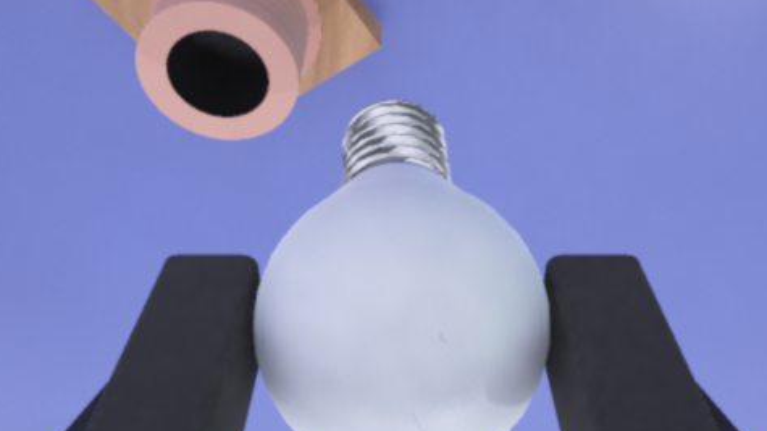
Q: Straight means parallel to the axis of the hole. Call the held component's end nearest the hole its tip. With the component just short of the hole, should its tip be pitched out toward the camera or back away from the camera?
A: Out toward the camera

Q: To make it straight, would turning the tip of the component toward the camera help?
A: Yes

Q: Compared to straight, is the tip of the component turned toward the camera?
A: No

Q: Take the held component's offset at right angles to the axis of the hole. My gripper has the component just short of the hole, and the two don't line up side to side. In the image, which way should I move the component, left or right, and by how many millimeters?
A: Left, 25.7 mm

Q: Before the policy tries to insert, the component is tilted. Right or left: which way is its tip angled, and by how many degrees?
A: Left, 2 degrees
